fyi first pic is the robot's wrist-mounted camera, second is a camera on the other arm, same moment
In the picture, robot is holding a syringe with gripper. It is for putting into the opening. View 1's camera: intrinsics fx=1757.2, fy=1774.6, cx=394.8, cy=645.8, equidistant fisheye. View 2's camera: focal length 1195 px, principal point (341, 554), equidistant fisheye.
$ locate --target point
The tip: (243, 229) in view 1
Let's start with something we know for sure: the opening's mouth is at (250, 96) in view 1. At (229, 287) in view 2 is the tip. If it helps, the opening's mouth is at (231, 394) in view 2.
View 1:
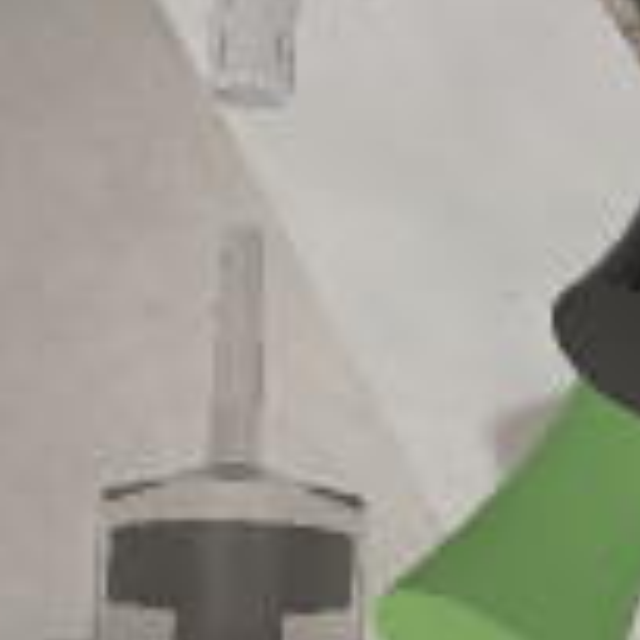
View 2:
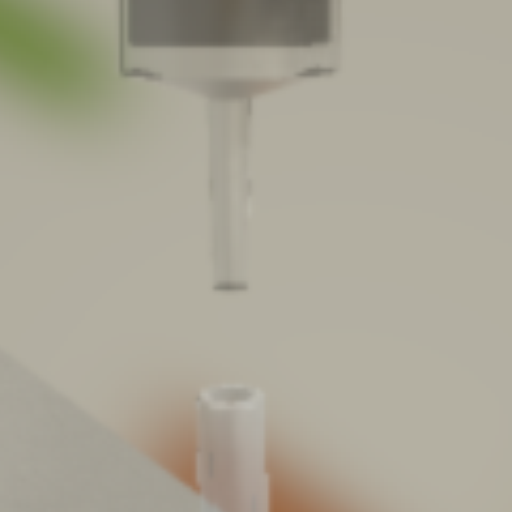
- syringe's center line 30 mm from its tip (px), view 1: (230, 563)
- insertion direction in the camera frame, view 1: [0.02, -1.00, 0.05]
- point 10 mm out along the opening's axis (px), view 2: (230, 311)
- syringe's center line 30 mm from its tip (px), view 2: (229, 20)
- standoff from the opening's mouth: 12.8 mm
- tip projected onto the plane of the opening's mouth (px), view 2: (231, 394)
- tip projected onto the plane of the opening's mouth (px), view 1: (250, 96)
